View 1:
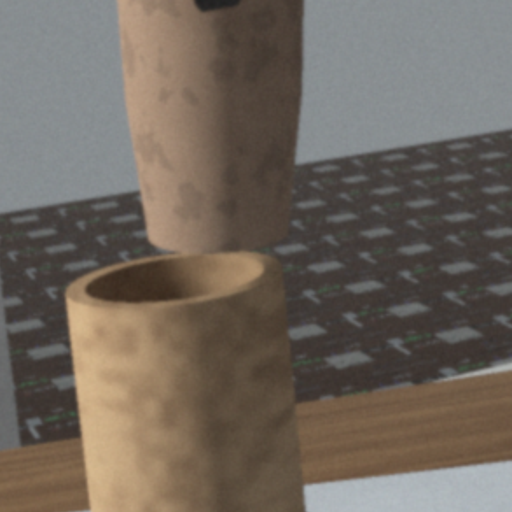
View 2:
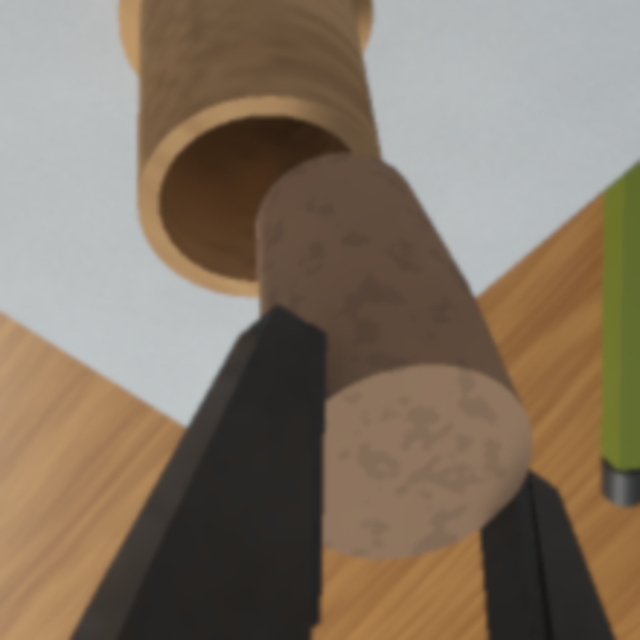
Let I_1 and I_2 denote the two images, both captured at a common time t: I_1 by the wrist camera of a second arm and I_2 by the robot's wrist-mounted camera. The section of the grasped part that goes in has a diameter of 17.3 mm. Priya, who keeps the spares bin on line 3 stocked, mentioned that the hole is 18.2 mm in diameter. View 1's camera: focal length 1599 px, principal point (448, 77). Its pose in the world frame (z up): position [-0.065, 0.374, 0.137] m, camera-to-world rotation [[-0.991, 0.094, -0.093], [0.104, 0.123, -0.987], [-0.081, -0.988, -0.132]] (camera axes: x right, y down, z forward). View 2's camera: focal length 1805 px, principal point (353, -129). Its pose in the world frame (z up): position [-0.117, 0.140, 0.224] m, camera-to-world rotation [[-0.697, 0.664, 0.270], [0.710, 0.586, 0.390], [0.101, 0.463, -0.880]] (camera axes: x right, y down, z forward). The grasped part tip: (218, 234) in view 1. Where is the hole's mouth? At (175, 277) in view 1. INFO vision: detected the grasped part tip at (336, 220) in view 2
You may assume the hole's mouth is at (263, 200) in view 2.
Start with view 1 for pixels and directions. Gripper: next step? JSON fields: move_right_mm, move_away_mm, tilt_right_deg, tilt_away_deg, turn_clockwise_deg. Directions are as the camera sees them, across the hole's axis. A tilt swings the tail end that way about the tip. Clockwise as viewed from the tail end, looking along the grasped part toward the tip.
{"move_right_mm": -4.8, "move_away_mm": 3.8, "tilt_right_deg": -4, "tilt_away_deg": 3, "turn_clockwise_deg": 0}
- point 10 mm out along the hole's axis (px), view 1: (164, 181)
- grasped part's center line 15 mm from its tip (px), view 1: (214, 86)
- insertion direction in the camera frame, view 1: [0.08, 0.99, 0.13]
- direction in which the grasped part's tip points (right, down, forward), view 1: [0.00, 0.98, 0.18]
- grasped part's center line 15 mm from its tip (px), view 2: (371, 338)
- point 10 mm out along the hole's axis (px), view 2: (270, 276)
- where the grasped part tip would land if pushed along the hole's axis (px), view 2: (331, 185)
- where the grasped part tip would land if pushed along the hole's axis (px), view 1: (223, 280)
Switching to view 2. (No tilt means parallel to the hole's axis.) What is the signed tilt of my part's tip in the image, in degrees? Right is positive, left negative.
-5°
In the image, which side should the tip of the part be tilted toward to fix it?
Right
